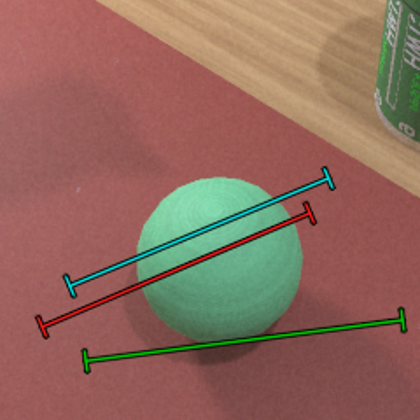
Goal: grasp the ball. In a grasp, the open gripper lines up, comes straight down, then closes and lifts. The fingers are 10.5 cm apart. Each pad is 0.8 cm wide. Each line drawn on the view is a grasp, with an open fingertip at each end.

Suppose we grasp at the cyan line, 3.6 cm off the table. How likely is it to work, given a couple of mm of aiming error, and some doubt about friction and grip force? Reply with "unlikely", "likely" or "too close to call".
likely
